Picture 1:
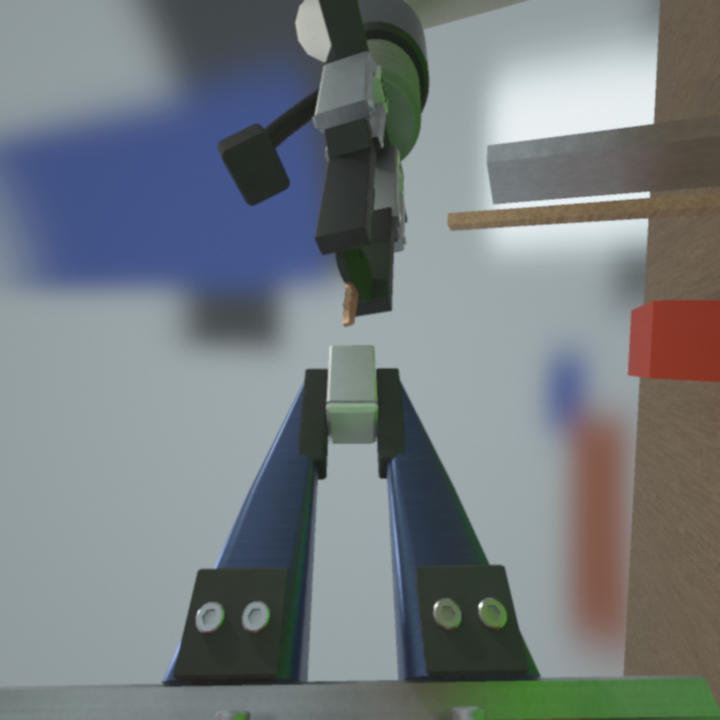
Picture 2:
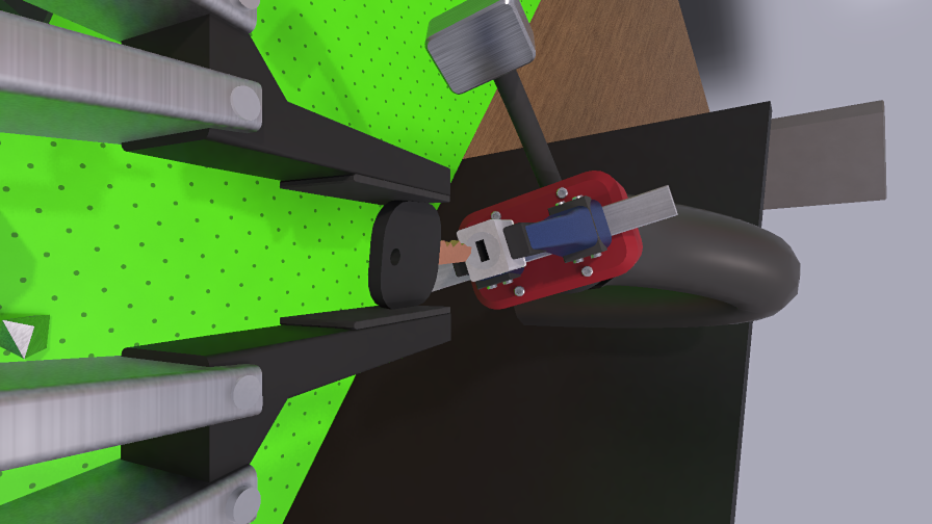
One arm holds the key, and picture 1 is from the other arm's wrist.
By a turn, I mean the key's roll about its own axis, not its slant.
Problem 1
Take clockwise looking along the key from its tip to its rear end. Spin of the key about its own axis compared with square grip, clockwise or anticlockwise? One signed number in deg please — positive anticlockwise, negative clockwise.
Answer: 8
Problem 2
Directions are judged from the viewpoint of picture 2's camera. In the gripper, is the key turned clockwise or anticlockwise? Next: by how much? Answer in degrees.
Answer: Clockwise, 8 degrees
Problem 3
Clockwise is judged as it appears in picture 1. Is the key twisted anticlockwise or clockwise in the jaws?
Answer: Anticlockwise
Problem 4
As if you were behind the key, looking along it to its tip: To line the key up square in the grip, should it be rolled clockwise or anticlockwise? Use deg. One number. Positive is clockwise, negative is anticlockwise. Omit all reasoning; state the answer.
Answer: -8
